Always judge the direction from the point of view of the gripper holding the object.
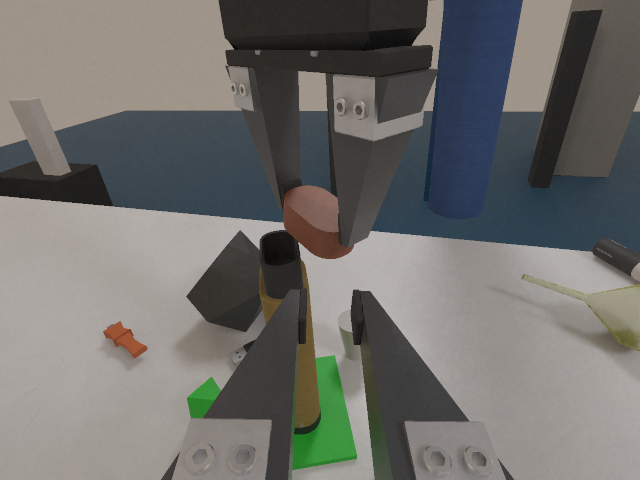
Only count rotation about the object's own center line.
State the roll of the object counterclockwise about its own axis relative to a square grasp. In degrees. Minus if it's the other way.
0
